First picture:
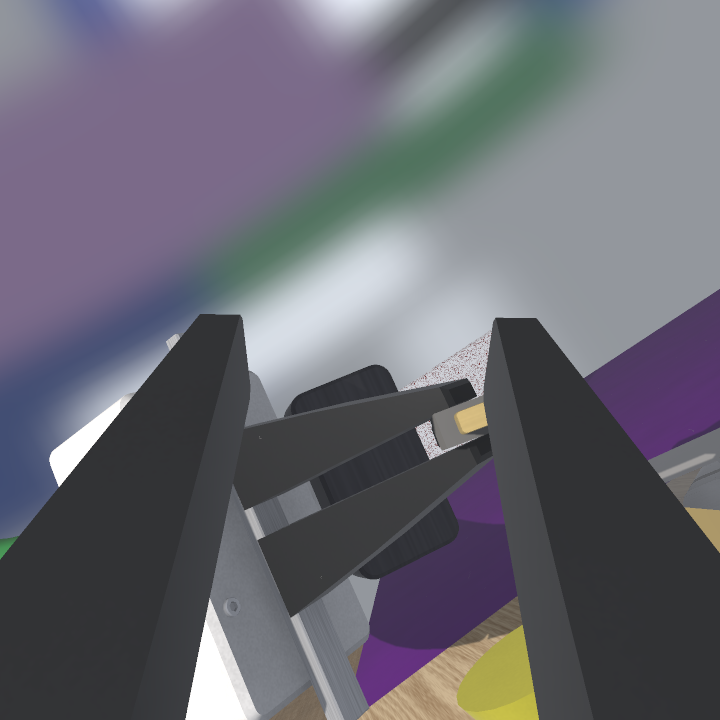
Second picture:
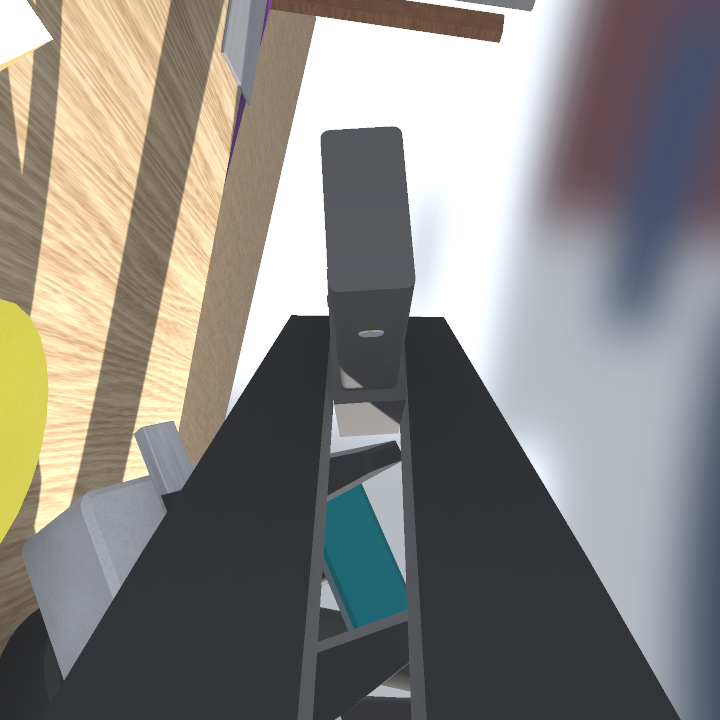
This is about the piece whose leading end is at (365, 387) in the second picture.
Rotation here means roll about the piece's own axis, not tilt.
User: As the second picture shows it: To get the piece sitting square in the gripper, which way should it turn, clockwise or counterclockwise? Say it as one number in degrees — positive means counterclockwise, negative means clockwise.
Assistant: -4
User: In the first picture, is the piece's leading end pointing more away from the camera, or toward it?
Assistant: toward
